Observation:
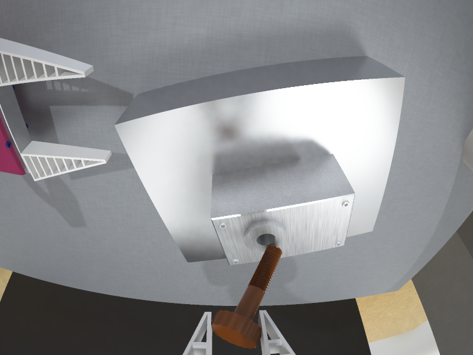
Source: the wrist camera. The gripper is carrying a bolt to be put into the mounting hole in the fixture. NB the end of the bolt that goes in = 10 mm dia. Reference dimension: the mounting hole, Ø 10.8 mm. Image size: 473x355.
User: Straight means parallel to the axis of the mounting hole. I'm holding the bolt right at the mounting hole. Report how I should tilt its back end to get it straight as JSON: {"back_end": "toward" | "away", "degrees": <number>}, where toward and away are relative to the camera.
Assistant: {"back_end": "away", "degrees": 8}
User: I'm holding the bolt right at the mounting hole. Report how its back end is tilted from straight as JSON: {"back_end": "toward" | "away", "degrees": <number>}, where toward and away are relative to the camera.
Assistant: {"back_end": "toward", "degrees": 8}
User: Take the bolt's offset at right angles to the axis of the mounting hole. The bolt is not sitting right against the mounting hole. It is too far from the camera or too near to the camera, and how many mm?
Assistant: Too far from the camera, by 9 mm.
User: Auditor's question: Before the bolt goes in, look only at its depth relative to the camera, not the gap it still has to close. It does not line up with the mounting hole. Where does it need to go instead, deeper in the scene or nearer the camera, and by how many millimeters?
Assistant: Nearer the camera, 9 mm
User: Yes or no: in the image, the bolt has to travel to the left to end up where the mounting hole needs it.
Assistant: Yes
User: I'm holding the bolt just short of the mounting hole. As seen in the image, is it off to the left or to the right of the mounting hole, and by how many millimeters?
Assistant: To the right, 4 mm
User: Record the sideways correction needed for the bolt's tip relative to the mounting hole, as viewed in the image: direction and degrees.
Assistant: Left, 26°
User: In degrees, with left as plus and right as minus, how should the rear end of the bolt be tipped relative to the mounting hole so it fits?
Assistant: -26°
